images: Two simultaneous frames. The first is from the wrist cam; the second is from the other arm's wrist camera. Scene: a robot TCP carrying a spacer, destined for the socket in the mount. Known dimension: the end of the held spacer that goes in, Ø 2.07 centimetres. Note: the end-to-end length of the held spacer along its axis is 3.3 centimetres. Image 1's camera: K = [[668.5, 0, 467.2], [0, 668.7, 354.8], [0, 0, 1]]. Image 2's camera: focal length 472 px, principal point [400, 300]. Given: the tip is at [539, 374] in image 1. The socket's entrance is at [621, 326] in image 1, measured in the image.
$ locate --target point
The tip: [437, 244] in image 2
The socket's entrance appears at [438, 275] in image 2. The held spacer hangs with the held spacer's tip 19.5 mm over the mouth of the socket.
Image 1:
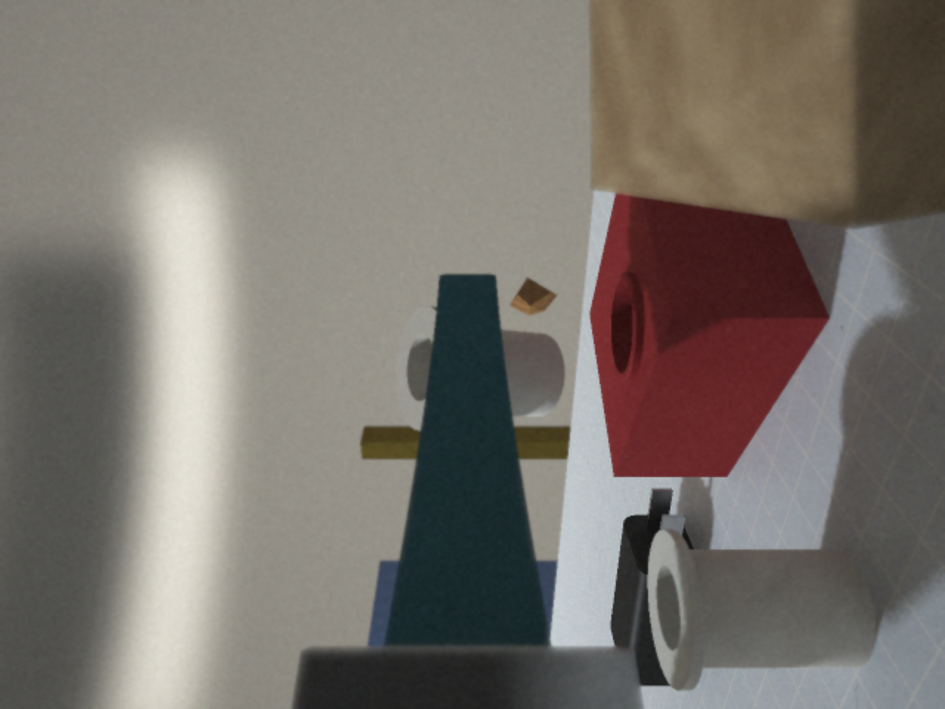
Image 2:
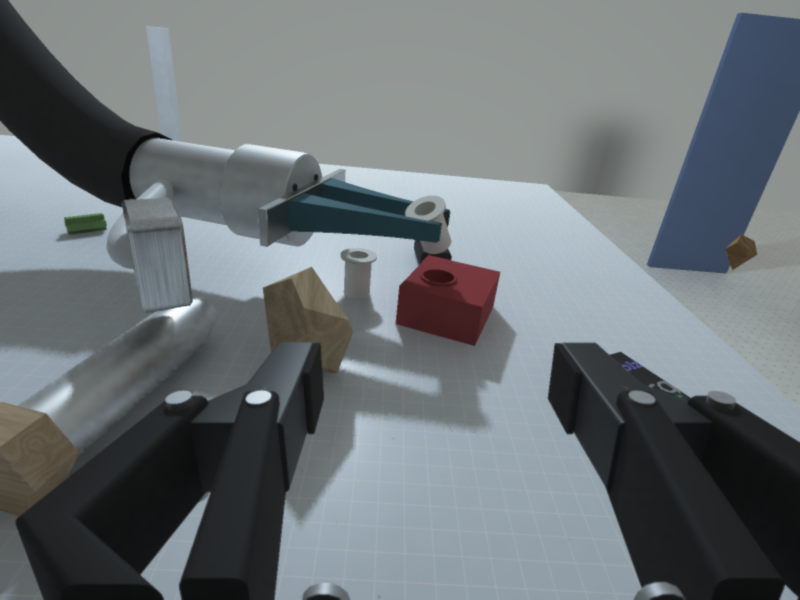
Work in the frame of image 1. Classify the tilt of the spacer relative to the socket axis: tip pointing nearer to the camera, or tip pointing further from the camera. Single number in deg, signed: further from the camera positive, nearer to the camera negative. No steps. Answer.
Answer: 30
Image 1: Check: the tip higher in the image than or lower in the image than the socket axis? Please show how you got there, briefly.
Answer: Tip at [539, 374], socket at [621, 326]
Gap along the axis ≈ 19.5 mm
Pushed straight in, it lands at [617, 374]
Its miss has a component of 48.1 px toward the bottom of the picture
Scale that way ≈ 4.08 px/mm
Offset = 48.1 / 4.08 = 11.8 mm
Answer: lower
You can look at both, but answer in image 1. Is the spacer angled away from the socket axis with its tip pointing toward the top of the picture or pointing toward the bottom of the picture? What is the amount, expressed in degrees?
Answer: down, 4 degrees
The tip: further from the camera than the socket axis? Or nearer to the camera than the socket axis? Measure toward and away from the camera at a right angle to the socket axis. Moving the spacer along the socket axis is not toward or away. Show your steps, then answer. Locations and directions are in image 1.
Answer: Image 1: tip at [539, 374], socket at [621, 326]
Image 2: tip at [437, 244], socket at [438, 275]
Let g be the gap along the axis, d the offset away from image 1's camera, and s the offset downward in image 1
s ≈ 11.8 mm
In image 1 it looks 19.8 mm out along the axis: 0.97 g + 0.22 d - 0.01 s = 19.8
In image 2 it looks -4.2 mm across the axis (right is positive): 0.79 d - 0.61 s = -4.2
Solving: g = 19.7 mm, d = 3.8 mm
Answer: further
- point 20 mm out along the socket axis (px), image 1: [538, 326]
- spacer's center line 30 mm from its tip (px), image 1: [430, 368]
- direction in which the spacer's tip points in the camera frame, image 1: [0.87, 0.06, 0.49]
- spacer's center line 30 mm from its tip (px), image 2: [426, 211]
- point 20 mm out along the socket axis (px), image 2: [442, 249]
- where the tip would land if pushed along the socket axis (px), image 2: [434, 268]
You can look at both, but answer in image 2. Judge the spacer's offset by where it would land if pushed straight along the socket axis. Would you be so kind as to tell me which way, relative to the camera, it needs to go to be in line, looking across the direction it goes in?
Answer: Toward the camera
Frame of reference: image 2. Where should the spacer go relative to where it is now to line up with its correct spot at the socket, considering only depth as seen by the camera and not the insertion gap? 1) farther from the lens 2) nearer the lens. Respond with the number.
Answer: 2
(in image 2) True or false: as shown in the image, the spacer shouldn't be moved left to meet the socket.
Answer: True
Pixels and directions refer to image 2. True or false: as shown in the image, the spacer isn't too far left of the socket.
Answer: False
